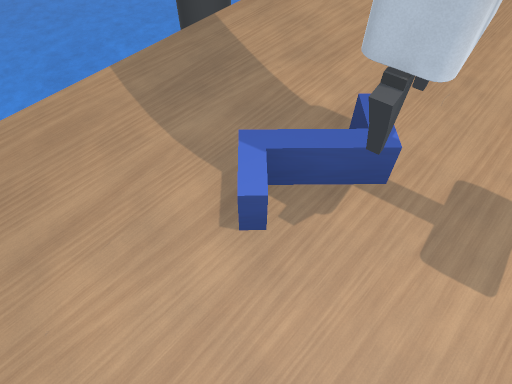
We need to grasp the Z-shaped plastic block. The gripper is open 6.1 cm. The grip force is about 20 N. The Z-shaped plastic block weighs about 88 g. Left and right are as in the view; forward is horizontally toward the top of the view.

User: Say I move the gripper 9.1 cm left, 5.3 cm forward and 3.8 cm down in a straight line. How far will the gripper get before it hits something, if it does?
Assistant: About 5.6 cm
